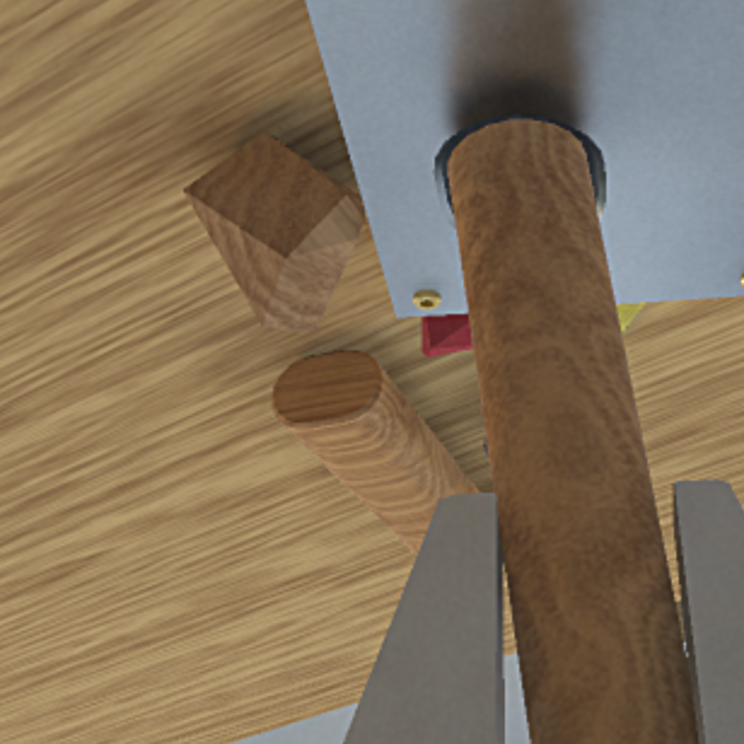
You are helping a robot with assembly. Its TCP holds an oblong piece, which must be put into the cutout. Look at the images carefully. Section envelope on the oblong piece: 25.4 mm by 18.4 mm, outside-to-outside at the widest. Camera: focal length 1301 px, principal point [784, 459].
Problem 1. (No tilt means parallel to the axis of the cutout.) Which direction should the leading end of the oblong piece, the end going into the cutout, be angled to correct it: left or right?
right
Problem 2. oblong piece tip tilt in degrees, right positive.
-4
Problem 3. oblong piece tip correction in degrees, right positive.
4
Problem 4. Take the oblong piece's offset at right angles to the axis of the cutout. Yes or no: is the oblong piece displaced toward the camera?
Yes
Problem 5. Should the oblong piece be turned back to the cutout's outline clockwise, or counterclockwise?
clockwise
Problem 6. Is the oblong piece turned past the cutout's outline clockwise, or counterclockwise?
counterclockwise
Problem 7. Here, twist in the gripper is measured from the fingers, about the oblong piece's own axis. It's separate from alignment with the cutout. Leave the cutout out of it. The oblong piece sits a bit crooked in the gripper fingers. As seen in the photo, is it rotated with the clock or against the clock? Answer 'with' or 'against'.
against
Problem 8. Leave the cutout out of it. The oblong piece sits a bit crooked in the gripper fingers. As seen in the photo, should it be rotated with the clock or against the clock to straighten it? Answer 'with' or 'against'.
with
